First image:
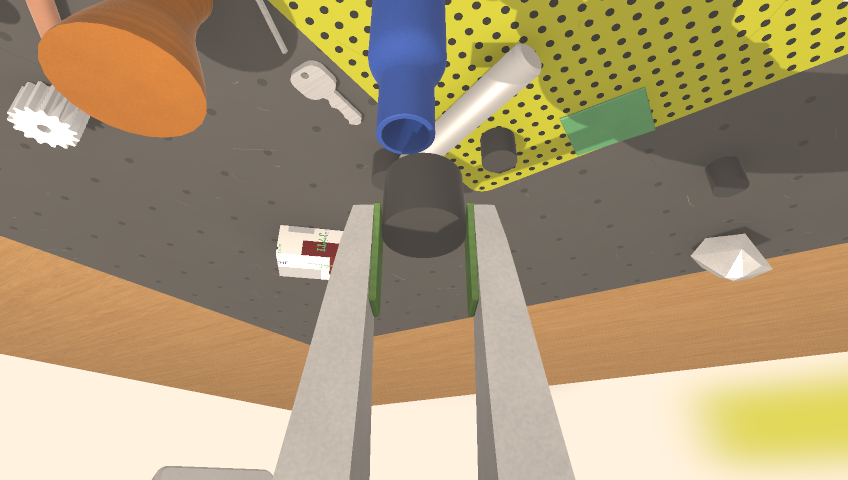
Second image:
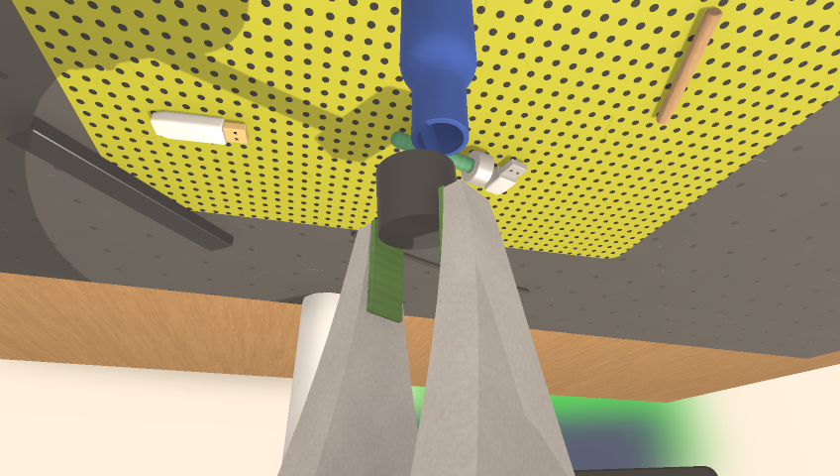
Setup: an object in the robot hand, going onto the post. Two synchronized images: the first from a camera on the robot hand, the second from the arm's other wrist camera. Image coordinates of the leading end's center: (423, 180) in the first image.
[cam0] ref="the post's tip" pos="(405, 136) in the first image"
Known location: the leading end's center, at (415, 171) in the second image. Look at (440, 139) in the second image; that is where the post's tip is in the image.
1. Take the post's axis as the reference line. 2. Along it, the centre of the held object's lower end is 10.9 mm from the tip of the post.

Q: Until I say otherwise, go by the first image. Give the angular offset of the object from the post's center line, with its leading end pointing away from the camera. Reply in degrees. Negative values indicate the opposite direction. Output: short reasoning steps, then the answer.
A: Leading end at (423, 180)
10 mm back along its center line: (423, 210)
If it were straight, that would be at (423, 213)
The difference has a component of 2.5 px toward the camera
At about 2.19 px/mm, that's 2.5 / 2.19 = 1.1 mm
Its back end leans asin(1.1 / 10) = 6° that way, so its leading end points away from the camera
Answer: 6

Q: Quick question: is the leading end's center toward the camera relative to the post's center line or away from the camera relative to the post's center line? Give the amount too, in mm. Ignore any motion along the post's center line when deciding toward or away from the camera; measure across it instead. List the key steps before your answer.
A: The first image: leading end at (423, 180), post at (405, 136)
The second image: leading end at (415, 171), post at (440, 139)
Let g be the gap along the axis, d the offset away from the first image's camera, and s the offset to the right in the first image
s ≈ 4.7 mm
In the first image it looks 11.1 mm out along the axis: 0.75 g + 0.66 d - 0.02 s = 11.1
In the second image it looks 7.7 mm out along the axis: 0.75 g - 0.53 d + 0.39 s = 7.7
Solving: g = 11.0 mm, d = 4.5 mm
Answer: 4.5 mm away

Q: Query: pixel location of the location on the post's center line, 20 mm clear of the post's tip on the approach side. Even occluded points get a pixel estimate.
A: (404, 199)

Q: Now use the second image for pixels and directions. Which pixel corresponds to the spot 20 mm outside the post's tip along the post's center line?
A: (441, 202)

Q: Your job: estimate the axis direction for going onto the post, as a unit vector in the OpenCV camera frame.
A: [0.00, -0.88, 0.47]

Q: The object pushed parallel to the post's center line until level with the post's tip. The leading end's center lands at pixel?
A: (415, 138)

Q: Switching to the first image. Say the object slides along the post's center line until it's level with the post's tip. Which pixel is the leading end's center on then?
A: (423, 147)
